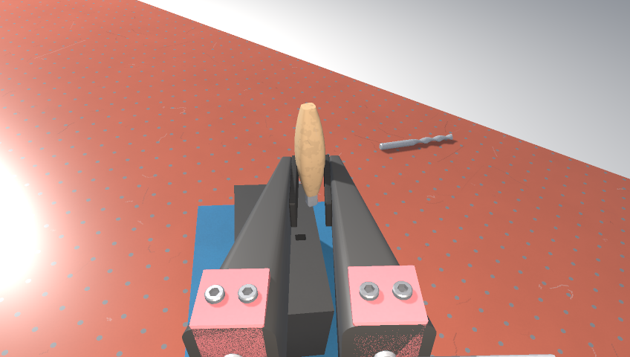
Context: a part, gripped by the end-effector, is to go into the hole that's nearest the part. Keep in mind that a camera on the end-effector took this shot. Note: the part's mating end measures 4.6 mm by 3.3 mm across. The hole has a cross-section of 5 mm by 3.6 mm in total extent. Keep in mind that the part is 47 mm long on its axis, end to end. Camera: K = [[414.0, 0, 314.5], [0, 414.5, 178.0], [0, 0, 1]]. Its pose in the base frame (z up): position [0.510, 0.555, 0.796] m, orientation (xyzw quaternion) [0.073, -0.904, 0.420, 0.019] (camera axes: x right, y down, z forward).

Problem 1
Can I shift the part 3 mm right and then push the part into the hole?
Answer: Not yet. That move goes the wrong way. Tilt the part's upper end 6.9° right, pivoting on its lower end. Turn it 12.7° clockwise, as seen from its upper end. Move the part 3 mm left. Then guide it straight in.

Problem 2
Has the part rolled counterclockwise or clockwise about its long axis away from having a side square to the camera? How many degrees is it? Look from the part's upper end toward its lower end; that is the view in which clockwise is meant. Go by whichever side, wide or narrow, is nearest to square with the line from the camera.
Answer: Hard to tell from this view: probably between 1.0° counterclockwise and 33.0° counterclockwise. I'd look again from closer, or from another side.

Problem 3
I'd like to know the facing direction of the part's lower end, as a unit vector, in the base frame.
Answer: [-0.12, 0.03, -0.99]

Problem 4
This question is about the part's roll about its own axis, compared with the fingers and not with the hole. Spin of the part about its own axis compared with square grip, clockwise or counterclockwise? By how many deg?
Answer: Hard to tell from this view: probably between 13.0° counterclockwise and 45.0° counterclockwise. A closer look or another angle would help.

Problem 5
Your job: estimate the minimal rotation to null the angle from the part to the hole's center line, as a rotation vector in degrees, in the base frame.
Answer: [-1, -7, 0]

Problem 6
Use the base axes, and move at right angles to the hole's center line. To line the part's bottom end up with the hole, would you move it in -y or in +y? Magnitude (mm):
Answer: 1 mm +y

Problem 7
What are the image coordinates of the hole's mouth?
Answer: (300,237)

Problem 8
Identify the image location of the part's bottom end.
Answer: (311,204)

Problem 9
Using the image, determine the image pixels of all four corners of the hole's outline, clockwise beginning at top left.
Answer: (294,234), (305,234), (306,240), (295,240)

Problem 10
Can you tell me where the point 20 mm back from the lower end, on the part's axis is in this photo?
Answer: (310,167)

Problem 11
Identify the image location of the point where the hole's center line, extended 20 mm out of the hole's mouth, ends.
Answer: (304,206)

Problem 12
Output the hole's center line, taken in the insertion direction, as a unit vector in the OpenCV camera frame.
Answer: [-0.10, 0.76, 0.65]

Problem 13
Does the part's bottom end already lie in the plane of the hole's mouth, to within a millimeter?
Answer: No

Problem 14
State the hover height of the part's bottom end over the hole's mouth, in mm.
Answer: 21

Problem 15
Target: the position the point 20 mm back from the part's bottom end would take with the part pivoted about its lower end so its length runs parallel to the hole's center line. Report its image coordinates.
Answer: (316,168)

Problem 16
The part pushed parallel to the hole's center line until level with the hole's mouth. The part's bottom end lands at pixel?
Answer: (307,237)
